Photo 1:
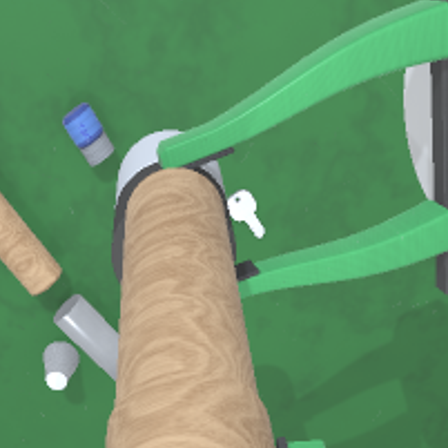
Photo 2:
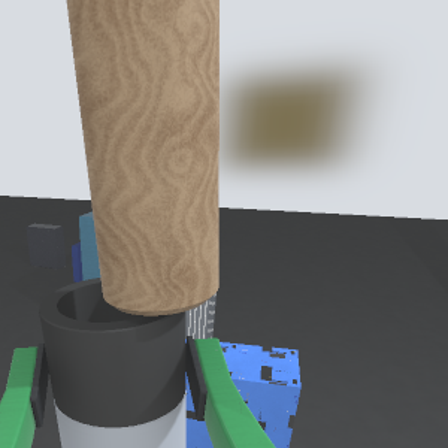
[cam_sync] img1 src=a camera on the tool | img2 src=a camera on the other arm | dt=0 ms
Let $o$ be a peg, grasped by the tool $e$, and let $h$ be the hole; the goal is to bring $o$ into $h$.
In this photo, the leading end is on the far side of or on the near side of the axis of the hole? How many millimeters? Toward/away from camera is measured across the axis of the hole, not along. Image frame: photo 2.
Near side, 3.4 mm
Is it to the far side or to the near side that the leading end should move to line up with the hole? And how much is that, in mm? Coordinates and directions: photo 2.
Far side, 3.4 mm
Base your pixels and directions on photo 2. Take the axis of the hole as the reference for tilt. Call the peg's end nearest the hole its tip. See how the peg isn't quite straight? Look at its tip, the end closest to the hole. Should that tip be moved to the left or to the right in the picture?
Left
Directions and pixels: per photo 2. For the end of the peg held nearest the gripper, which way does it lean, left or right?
left
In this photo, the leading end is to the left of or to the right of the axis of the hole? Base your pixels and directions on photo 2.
Right
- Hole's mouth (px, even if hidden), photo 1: (173, 256)
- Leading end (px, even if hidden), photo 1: (174, 215)
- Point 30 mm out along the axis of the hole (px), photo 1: (176, 302)
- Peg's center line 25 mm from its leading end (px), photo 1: (177, 254)
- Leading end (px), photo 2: (159, 295)
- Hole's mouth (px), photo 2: (111, 299)
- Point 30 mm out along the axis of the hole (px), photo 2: (101, 185)
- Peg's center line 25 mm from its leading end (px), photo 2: (153, 198)
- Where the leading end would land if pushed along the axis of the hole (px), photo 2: (160, 300)
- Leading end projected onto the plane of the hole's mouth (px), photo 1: (174, 214)
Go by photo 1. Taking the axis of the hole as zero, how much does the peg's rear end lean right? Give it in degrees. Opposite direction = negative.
0
